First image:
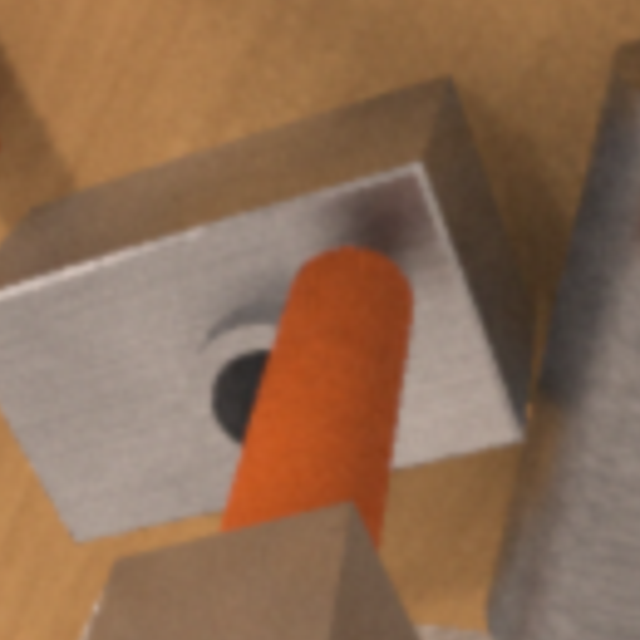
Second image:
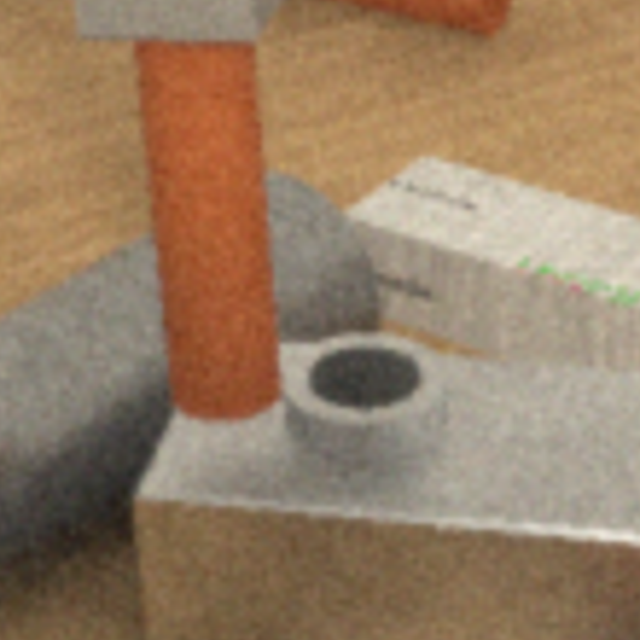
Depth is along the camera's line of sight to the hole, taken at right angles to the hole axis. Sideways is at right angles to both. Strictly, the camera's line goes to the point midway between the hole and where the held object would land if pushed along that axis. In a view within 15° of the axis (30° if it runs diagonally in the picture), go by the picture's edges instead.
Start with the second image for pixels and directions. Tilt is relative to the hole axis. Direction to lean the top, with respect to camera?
Toward the camera.
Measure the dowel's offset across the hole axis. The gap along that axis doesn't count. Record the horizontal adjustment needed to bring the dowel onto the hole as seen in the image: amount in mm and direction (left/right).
17 mm right
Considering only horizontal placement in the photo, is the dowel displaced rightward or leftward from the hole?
It's displaced leftward.
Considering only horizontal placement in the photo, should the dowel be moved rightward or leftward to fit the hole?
It should be moved rightward.
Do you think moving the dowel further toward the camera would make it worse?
Yes
